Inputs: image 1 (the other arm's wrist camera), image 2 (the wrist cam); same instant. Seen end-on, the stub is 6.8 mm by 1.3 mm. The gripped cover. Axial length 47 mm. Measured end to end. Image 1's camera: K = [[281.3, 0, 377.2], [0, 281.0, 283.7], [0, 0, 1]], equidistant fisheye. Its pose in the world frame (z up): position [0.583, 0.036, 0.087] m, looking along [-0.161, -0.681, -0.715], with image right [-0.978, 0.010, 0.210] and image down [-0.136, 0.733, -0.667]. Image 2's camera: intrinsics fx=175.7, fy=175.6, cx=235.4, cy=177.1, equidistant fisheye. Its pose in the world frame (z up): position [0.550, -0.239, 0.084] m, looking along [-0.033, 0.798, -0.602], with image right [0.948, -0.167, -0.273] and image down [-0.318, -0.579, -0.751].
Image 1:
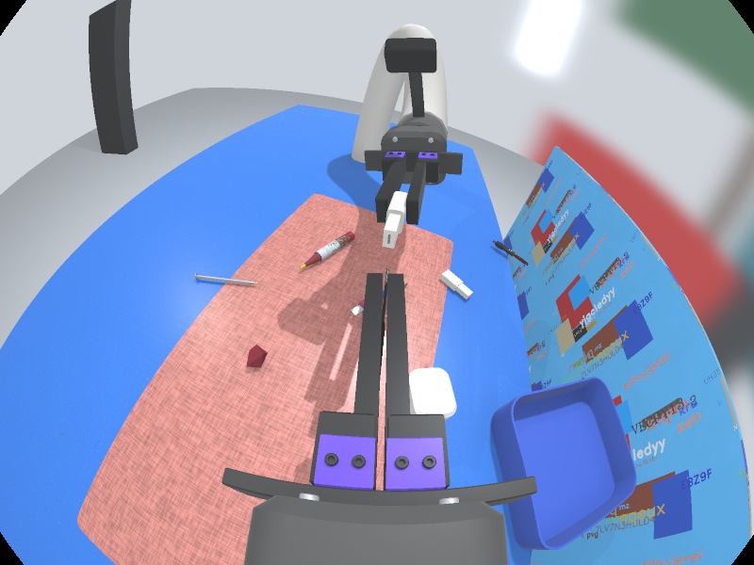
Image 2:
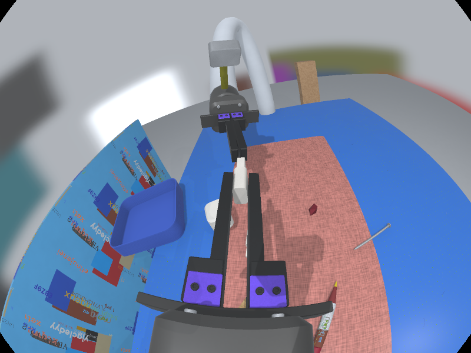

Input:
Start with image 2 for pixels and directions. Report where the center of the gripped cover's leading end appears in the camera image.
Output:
(241, 162)
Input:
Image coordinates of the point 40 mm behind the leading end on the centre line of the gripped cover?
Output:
(240, 190)
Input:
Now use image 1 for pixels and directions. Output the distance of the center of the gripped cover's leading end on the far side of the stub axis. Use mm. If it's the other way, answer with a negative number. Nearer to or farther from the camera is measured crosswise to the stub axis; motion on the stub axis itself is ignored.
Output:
-5
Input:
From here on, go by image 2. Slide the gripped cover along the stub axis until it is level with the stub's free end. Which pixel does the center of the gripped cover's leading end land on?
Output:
(240, 154)
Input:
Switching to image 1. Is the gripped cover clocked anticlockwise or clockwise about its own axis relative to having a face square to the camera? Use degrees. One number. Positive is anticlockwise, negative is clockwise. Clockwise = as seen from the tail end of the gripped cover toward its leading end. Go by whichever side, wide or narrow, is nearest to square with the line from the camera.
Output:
-8.6
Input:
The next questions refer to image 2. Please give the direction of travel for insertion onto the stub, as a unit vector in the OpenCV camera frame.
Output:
[-0.06, -0.52, 0.85]
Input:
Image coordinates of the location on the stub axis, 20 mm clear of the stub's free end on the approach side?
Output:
(241, 166)
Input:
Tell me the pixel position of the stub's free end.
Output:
(239, 158)
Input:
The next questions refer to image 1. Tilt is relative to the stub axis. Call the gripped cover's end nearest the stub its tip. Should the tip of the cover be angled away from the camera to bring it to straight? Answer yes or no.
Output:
yes
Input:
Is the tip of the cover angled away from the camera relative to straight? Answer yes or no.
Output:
no
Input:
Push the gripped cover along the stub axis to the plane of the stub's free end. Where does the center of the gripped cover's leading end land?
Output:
(386, 265)
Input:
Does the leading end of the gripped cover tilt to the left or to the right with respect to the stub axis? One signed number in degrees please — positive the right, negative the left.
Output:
-6.9
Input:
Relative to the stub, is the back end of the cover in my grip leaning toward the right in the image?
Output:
Yes
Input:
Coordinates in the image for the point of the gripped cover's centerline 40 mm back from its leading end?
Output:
(399, 206)
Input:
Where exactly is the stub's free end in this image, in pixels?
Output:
(387, 271)
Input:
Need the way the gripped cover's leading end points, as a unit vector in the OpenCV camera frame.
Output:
[-0.21, 0.69, -0.69]
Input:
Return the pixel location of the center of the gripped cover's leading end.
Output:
(389, 239)
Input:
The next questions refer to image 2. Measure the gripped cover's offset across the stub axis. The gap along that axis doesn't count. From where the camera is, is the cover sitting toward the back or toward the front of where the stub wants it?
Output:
front
